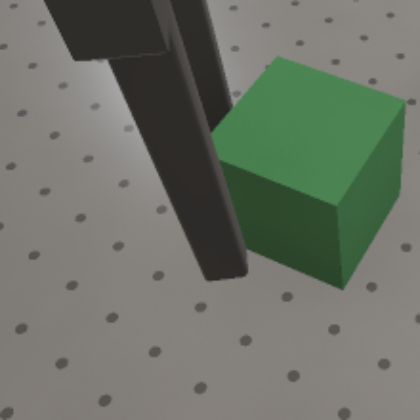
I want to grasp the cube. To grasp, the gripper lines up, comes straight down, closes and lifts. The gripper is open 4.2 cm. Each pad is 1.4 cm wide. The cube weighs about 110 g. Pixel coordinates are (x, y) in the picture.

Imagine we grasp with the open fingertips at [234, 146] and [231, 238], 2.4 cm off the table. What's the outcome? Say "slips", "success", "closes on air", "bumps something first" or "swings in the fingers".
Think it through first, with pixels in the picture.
Way in: clear.
The fingers overlap it by 2.6 cm from their tips.
They meet a corner or a slope.
That's too steep for friction to hold.
Answer: slips
